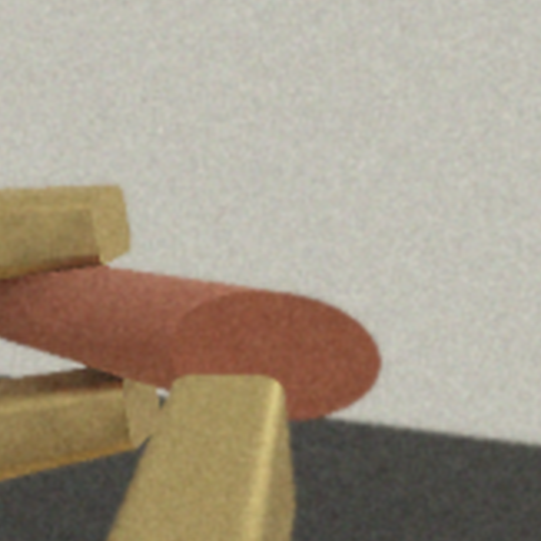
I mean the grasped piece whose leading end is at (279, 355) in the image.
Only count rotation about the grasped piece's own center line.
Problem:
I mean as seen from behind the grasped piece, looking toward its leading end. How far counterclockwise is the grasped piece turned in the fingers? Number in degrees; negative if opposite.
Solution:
20
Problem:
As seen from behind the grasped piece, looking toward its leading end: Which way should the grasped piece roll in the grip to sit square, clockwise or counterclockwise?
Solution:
Clockwise
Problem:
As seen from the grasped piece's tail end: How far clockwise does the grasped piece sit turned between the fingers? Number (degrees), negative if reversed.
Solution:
-20
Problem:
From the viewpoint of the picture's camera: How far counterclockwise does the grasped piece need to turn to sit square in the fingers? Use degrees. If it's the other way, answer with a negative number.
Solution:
20
